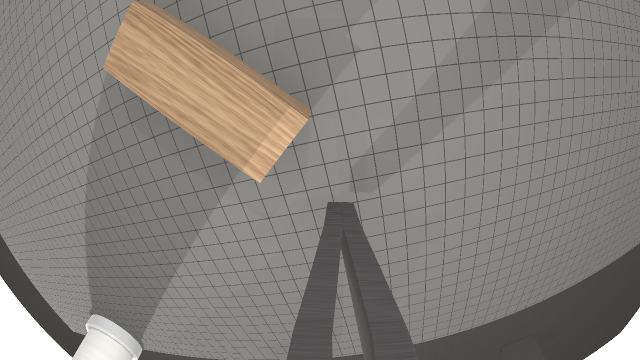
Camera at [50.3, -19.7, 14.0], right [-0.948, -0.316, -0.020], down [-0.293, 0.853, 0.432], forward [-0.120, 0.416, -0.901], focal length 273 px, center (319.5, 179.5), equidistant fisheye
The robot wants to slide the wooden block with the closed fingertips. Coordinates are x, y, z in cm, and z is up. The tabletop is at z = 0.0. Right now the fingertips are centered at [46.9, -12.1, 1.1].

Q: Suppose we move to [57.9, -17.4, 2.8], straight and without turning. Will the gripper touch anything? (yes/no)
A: yes
